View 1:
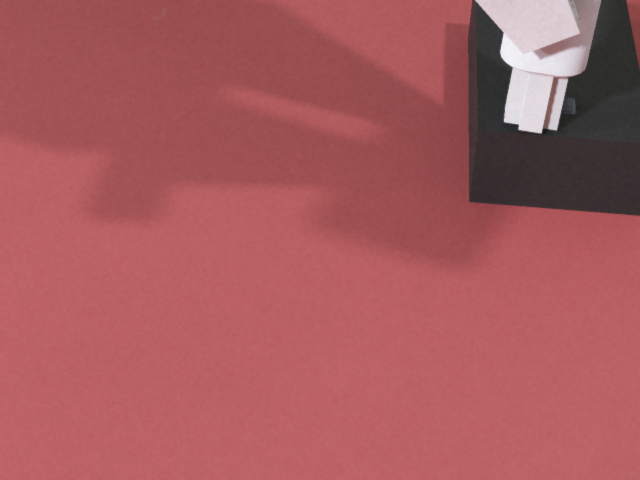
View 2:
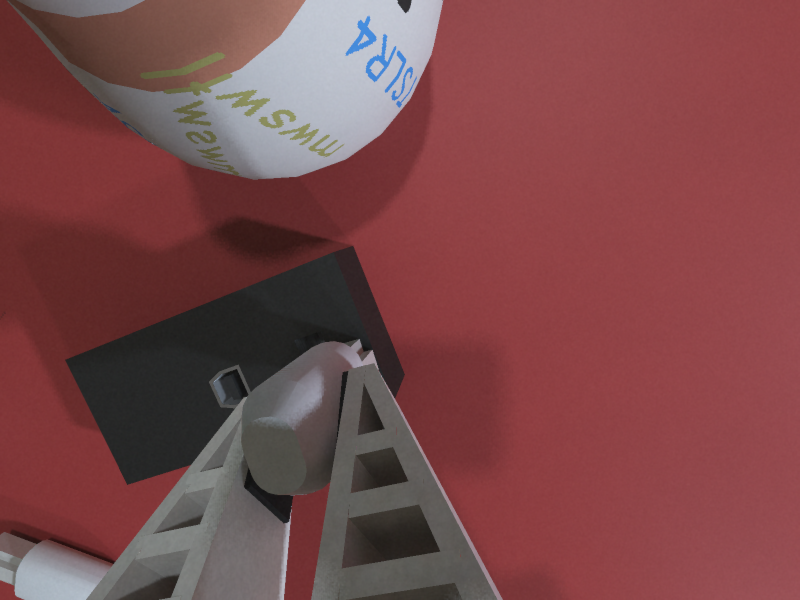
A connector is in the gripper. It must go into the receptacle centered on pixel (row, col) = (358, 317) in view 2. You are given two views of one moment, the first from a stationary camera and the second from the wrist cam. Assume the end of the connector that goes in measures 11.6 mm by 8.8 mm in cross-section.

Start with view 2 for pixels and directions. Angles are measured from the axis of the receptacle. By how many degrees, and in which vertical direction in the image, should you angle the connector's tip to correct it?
3° up

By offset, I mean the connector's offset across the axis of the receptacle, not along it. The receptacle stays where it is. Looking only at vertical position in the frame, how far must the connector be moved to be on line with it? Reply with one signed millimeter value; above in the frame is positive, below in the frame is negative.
+0.9 mm

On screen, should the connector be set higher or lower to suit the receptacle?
higher

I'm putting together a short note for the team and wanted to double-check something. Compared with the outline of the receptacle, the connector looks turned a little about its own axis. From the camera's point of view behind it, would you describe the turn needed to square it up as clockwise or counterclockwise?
Counterclockwise

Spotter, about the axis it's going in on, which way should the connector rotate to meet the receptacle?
Counterclockwise

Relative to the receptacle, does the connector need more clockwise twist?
No.

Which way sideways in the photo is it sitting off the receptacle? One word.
right

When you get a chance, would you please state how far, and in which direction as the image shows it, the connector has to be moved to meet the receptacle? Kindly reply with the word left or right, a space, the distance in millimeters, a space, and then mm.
left 9.3 mm

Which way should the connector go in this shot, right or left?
It should go left.
